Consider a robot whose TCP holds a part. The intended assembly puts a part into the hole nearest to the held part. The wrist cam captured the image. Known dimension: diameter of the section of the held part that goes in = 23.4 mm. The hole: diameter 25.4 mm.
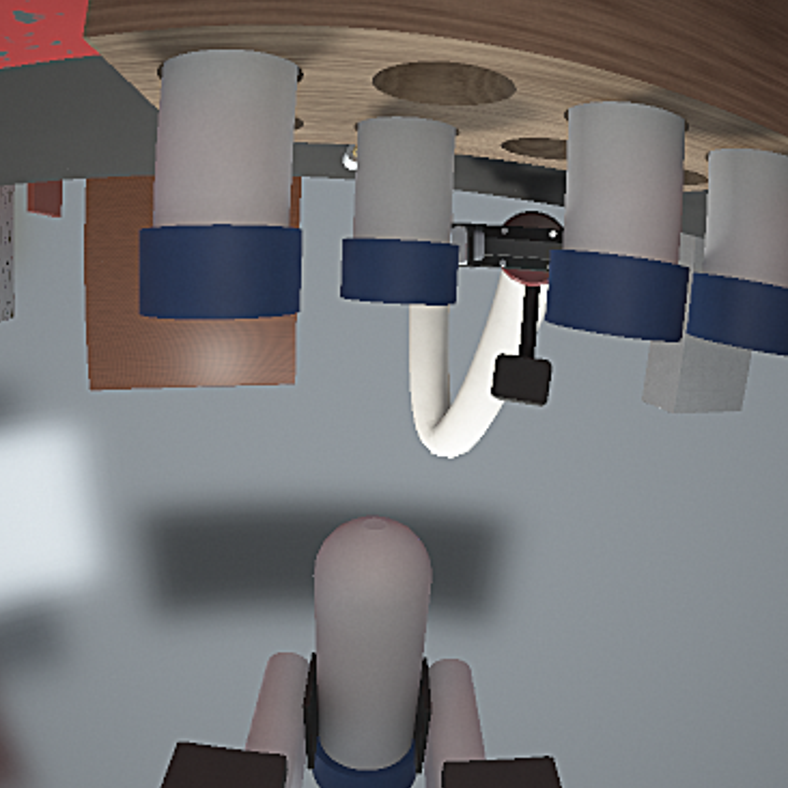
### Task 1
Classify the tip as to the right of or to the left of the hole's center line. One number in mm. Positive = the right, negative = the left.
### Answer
-8

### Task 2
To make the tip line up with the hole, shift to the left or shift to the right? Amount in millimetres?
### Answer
right, 8 mm

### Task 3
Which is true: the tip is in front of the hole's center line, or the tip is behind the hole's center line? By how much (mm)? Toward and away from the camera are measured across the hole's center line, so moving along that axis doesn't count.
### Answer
in front, 5 mm

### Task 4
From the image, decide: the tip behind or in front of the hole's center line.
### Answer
in front

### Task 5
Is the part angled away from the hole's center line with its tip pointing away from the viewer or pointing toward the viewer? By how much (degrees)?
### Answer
toward, 1°

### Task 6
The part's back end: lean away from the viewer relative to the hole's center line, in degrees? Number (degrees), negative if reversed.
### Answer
1

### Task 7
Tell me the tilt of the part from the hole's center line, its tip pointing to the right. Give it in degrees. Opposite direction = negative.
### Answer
-1

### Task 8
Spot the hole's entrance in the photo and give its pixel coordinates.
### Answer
(444, 85)

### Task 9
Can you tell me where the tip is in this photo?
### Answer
(374, 524)

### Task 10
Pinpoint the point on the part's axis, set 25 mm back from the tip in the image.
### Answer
(370, 626)

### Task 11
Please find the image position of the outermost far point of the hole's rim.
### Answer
(440, 104)

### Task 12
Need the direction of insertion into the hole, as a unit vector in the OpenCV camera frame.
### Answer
[0.05, -0.96, -0.29]

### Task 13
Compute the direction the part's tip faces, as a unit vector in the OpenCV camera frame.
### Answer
[0.03, -0.95, -0.31]

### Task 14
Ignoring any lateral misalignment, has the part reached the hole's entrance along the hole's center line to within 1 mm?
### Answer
no

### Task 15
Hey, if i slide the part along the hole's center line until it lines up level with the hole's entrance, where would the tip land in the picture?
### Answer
(398, 74)

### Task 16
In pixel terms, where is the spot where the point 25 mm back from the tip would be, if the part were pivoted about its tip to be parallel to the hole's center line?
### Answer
(368, 627)

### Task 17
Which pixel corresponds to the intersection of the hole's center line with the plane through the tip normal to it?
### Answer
(416, 515)
